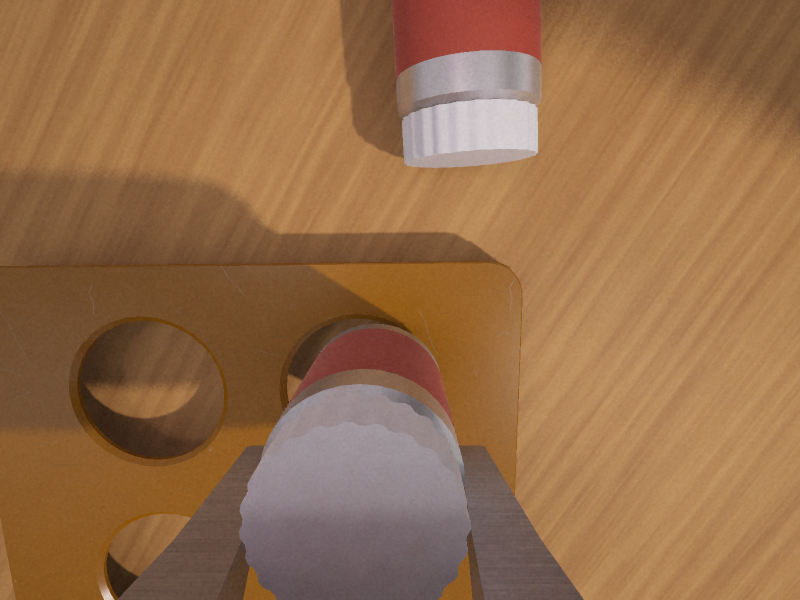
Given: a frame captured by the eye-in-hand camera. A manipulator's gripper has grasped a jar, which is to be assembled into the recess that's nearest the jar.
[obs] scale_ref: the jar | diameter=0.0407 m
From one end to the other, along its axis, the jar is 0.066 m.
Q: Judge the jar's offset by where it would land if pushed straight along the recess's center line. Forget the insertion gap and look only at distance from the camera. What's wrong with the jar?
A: Too close to the camera.
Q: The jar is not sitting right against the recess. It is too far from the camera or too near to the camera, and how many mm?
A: Too near to the camera, by 5.2 mm.
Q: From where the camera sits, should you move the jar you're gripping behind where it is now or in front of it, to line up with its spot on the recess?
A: Behind
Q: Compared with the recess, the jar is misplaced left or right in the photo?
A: Right
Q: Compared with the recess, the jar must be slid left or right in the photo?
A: Left
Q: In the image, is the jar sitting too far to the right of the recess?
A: Yes
